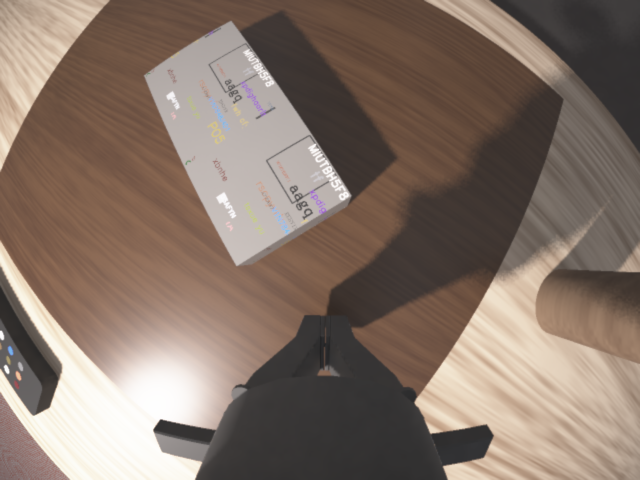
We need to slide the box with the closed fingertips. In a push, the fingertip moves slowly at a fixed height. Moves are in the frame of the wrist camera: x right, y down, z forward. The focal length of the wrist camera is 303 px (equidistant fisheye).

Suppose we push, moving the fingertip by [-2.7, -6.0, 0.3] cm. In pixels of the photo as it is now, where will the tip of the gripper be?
[266, 202]

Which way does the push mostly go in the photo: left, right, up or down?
up

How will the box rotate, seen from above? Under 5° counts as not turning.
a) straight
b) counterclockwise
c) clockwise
a

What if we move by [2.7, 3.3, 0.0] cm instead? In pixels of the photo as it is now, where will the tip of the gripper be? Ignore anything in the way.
[379, 392]
